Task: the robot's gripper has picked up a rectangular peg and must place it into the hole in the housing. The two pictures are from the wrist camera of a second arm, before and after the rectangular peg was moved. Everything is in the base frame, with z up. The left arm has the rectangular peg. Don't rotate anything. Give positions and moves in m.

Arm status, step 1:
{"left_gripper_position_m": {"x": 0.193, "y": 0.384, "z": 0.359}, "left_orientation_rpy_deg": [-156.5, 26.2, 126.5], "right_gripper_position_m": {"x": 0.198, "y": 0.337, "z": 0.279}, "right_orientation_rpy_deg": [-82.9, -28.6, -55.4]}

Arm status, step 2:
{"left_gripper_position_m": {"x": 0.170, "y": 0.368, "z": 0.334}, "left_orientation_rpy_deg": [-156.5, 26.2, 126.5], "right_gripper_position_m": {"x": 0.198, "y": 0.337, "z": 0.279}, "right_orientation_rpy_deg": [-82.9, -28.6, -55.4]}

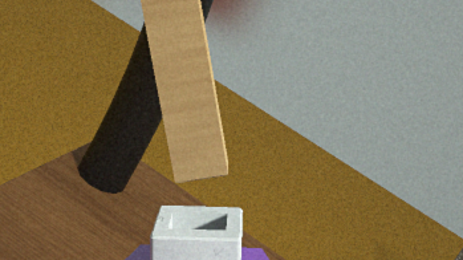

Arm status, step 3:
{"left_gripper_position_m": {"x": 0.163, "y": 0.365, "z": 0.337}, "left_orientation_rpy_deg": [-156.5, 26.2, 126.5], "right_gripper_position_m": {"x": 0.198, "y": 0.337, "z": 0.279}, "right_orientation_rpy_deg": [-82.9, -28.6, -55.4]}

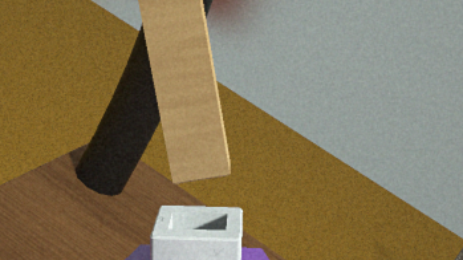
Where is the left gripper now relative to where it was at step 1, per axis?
{"x": -0.030, "y": -0.019, "z": -0.022}
